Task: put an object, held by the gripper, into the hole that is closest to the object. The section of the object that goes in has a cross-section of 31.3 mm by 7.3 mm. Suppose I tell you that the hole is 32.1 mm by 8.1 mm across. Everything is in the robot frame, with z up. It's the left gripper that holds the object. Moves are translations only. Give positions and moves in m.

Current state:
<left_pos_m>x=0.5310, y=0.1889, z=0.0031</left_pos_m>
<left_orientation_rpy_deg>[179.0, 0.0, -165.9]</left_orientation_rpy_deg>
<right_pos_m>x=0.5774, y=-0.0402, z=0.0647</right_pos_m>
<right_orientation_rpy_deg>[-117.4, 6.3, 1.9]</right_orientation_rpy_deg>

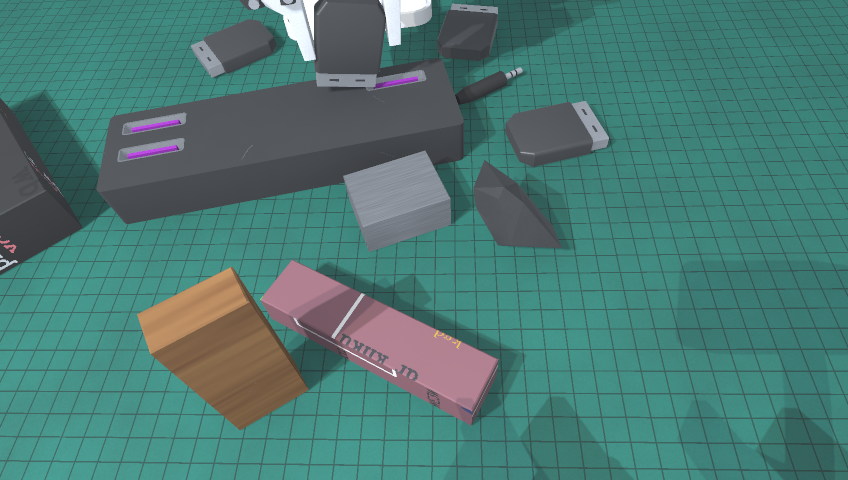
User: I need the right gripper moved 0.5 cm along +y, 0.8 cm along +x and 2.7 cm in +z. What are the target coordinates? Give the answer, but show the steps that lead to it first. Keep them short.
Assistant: Now at x=0.5774, y=-0.0402, z=0.0647
Move by x=0.0080, y=0.0050, z=0.0270
x: 0.5774 + 0.0080 = 0.5854
y: -0.0402 + 0.0050 = -0.0352
z: 0.0647 + 0.0270 = 0.0917
Final answer: x=0.5854, y=-0.0352, z=0.0917
